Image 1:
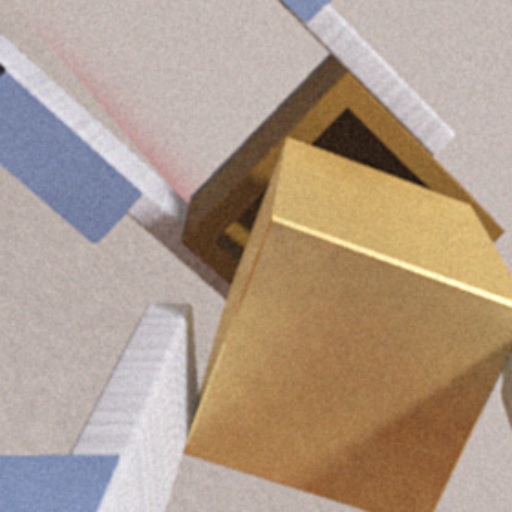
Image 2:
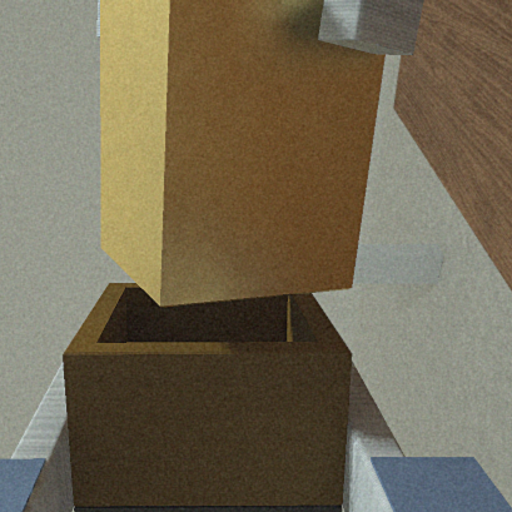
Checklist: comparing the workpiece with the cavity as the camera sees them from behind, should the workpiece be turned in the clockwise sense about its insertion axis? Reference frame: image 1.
Yes
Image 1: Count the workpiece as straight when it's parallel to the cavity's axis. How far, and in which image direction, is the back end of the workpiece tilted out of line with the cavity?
5° to the left
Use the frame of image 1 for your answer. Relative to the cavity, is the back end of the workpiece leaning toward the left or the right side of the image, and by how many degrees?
Toward the left side, 5 degrees
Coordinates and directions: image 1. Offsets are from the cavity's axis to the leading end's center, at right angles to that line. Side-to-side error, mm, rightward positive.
-2.1 mm
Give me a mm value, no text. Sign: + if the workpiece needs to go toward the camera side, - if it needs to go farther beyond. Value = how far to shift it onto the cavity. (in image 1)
1.1
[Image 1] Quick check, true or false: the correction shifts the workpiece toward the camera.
True
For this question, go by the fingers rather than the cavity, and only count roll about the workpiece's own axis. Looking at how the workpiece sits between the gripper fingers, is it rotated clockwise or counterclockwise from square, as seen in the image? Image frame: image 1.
Clockwise
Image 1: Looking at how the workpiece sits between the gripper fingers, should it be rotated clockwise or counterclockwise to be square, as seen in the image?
Counterclockwise
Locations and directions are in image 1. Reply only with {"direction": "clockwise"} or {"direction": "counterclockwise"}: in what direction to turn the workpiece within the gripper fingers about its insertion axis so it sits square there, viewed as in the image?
{"direction": "counterclockwise"}
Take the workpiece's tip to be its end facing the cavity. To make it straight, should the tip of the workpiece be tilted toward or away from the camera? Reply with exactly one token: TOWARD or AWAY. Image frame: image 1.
TOWARD
